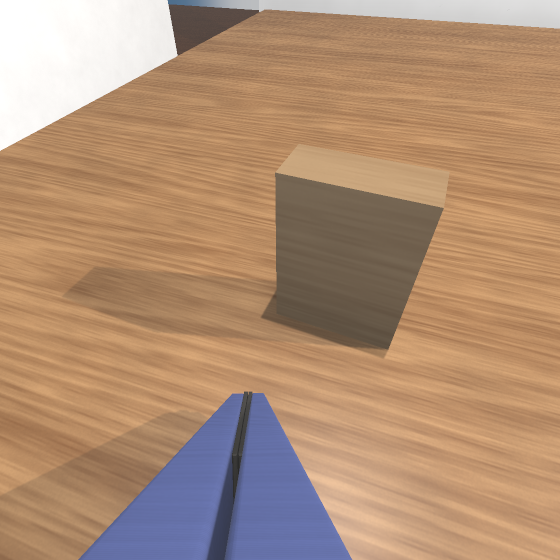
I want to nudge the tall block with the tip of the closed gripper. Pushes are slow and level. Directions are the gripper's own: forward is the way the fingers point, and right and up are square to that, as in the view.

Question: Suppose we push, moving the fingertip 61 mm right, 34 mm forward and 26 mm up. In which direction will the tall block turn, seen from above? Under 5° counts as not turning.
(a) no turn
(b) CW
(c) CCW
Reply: c
